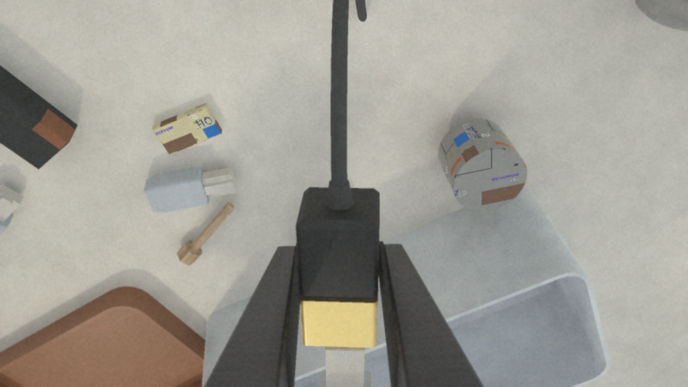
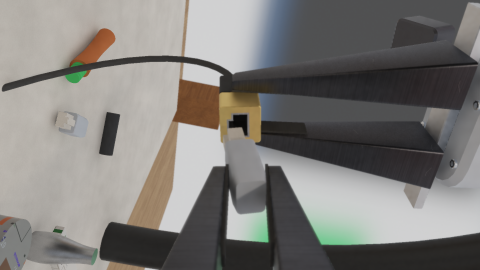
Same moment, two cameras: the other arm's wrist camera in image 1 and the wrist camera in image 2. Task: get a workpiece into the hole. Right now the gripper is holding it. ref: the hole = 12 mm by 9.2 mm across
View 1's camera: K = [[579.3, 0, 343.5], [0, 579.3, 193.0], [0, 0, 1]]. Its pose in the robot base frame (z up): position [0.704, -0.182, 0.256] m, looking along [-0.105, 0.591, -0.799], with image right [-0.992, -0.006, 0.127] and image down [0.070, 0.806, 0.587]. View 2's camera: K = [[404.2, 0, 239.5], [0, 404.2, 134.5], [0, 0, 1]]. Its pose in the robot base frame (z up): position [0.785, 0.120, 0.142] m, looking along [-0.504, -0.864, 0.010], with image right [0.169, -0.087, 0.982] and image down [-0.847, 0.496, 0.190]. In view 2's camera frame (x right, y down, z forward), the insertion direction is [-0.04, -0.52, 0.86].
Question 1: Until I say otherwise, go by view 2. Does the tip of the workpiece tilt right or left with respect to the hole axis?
left
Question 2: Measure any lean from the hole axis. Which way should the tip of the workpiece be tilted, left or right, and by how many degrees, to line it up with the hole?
Right, 7 degrees
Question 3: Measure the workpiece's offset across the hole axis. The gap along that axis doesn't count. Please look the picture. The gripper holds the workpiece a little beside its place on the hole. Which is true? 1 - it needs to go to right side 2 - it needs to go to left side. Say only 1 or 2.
1
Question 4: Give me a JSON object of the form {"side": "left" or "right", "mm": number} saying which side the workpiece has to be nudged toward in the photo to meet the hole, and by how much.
{"side": "right", "mm": 3.1}
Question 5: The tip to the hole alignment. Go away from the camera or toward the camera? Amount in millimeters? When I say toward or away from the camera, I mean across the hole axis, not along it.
toward, 0.8 mm
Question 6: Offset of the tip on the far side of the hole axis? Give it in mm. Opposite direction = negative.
0.8
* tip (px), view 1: [345, 342]
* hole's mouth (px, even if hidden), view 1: [341, 323]
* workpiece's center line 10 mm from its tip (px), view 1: [345, 369]
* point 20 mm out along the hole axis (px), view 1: [342, 373]
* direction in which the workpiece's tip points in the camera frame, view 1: [0.00, -0.92, -0.38]
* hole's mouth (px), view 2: [240, 125]
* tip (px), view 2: [234, 138]
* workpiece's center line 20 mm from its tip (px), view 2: [241, 162]
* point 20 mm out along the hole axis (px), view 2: [242, 147]
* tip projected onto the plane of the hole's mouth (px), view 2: [234, 127]
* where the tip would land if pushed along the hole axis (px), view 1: [345, 315]
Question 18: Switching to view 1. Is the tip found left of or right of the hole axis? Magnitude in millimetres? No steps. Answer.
right, 1.1 mm
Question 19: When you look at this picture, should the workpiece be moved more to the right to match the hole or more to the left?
left
